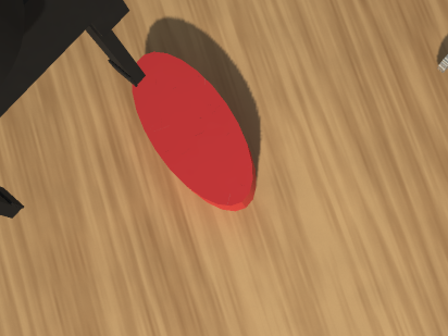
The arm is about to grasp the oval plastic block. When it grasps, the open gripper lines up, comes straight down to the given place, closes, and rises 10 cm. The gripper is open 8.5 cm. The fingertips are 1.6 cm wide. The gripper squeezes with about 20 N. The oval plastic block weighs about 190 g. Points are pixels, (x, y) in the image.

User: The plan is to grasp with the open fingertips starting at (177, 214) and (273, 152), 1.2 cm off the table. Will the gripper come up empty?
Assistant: No.
